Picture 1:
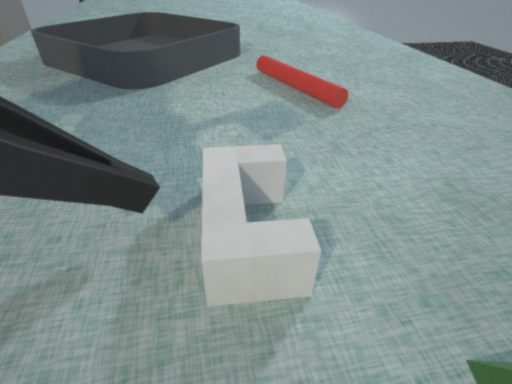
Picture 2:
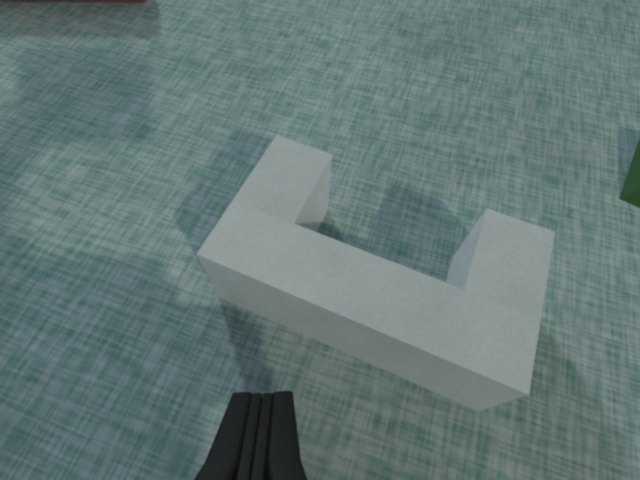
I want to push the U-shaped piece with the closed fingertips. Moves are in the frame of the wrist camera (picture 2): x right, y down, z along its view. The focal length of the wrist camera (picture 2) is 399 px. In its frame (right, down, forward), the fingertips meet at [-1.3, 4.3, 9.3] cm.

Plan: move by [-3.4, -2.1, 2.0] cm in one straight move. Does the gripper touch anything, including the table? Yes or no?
No
